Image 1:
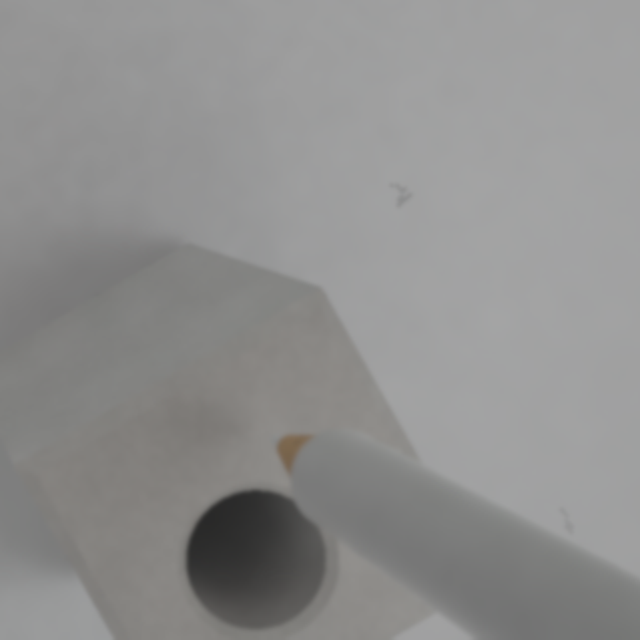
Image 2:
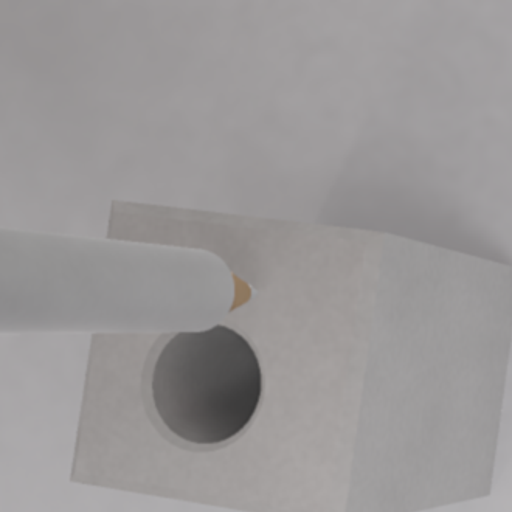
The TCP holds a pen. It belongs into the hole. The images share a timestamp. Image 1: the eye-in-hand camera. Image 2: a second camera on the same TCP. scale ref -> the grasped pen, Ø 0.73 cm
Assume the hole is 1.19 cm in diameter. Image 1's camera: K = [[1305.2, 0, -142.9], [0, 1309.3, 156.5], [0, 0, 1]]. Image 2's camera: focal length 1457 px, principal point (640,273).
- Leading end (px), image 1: (275,439)
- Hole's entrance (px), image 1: (258,562)
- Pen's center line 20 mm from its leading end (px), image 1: (392,511)
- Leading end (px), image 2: (254,293)
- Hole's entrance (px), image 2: (202,383)
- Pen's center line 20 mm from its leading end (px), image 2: (149,288)
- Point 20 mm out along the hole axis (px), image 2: (81,382)
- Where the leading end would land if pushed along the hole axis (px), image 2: (270,295)
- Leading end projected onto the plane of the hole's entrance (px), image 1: (263,430)
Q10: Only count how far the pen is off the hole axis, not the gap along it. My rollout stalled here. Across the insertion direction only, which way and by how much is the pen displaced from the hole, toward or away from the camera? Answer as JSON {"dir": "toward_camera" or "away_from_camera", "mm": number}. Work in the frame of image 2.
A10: {"dir": "toward_camera", "mm": 6.4}
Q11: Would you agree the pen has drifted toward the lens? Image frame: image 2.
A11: Yes
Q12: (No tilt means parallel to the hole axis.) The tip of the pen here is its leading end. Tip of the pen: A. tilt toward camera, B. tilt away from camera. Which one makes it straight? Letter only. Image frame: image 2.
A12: A
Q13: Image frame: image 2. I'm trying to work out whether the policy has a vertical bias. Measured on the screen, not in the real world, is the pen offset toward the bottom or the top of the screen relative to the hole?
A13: Top
